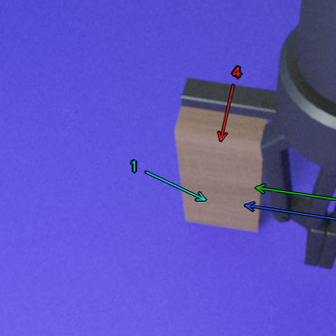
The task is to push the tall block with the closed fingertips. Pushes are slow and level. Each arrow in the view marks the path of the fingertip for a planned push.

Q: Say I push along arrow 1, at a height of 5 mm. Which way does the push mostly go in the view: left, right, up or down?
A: right

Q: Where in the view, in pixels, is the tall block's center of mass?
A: (223, 172)

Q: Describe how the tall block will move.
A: It slides along with almost no turn.
